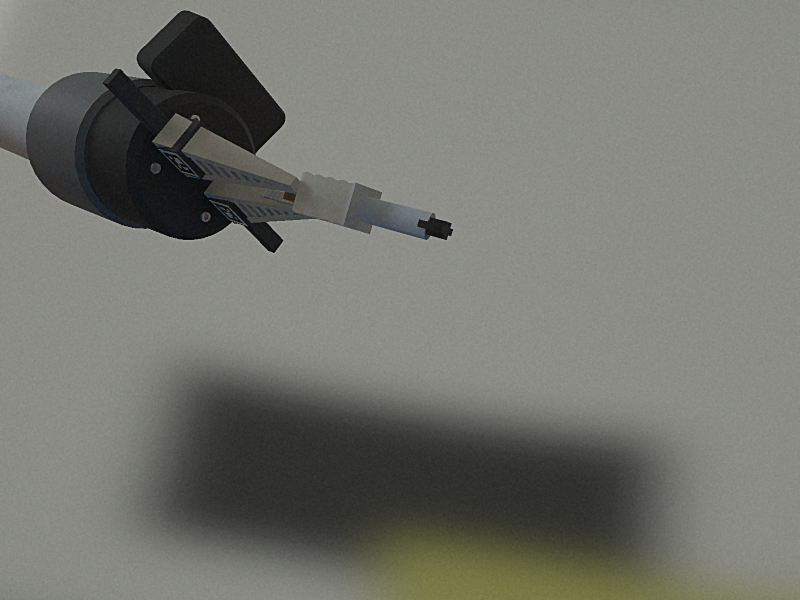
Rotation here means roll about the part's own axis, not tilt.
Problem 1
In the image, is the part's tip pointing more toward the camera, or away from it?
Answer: Toward
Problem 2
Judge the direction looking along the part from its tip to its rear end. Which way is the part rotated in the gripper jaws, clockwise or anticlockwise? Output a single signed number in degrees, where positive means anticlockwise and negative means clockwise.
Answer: +25
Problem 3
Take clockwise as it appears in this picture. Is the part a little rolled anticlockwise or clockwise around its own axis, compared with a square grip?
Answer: Anticlockwise
